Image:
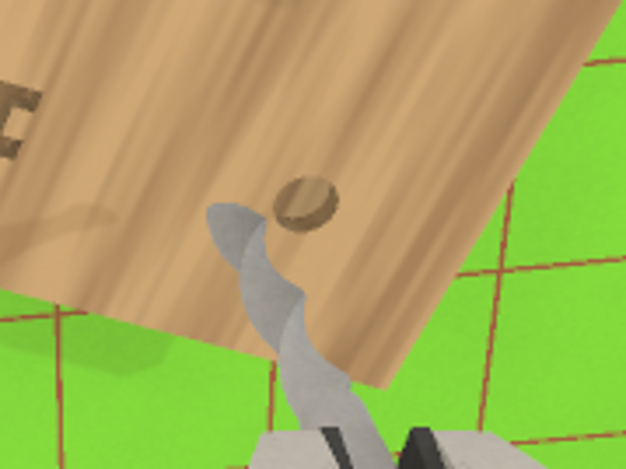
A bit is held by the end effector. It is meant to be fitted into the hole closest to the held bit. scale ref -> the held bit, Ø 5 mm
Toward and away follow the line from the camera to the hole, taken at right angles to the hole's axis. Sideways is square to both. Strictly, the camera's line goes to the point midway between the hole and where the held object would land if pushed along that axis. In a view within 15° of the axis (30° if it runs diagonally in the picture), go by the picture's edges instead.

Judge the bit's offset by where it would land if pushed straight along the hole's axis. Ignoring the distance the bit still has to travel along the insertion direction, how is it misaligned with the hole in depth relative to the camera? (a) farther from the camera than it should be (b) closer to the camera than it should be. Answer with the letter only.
b
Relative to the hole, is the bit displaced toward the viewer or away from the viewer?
Toward the viewer
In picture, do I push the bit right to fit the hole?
Yes
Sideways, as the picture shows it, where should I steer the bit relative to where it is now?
Further right
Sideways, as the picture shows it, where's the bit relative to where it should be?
Too far left
